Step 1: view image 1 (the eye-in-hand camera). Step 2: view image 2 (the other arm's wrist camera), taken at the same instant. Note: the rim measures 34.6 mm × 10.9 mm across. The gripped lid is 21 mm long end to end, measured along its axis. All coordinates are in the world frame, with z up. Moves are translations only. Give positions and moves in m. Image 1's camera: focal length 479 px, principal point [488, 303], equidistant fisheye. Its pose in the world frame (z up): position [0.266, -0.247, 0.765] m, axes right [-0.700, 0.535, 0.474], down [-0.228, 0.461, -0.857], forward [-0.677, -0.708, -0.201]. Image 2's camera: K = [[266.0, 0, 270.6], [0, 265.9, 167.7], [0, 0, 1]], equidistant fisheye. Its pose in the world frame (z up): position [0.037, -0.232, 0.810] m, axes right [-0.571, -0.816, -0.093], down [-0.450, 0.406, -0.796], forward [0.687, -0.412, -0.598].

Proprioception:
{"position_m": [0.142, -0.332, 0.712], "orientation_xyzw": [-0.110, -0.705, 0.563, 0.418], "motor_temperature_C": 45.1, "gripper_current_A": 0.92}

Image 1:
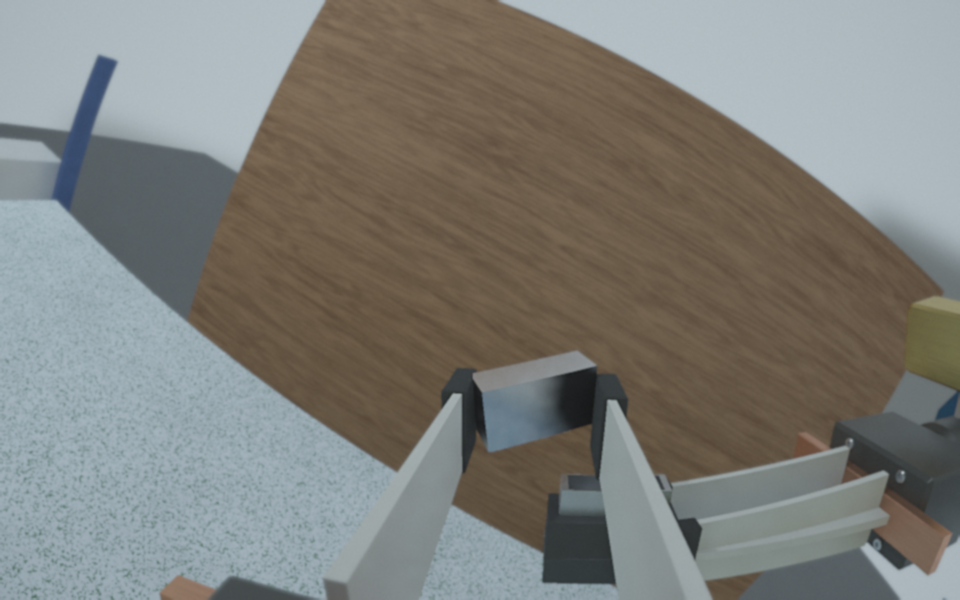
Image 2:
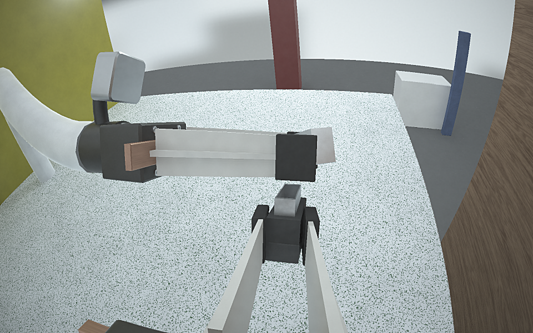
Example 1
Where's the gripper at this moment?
[0.142, -0.332, 0.712]
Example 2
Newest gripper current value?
0.92 A
